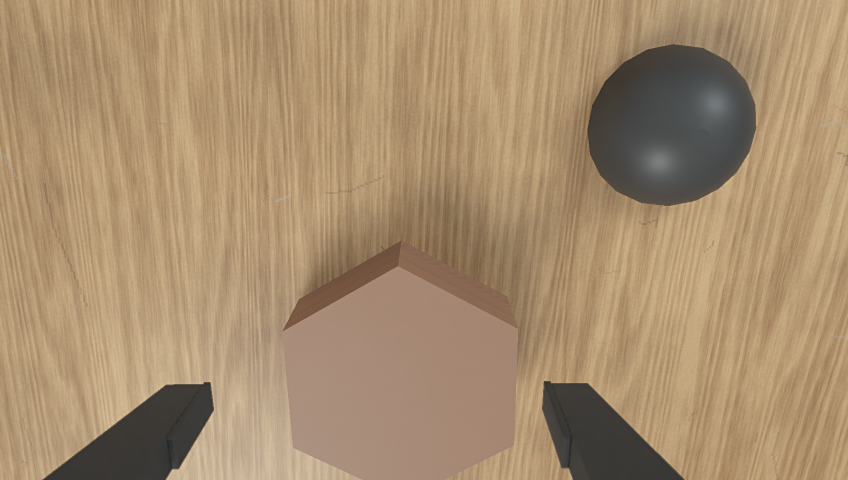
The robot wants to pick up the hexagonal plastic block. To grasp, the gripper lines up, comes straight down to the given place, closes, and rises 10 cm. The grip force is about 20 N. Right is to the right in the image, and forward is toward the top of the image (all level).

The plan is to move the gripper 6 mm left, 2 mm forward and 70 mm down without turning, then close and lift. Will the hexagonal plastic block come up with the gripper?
No

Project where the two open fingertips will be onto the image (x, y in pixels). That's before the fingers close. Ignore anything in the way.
(269, 269) and (481, 268)
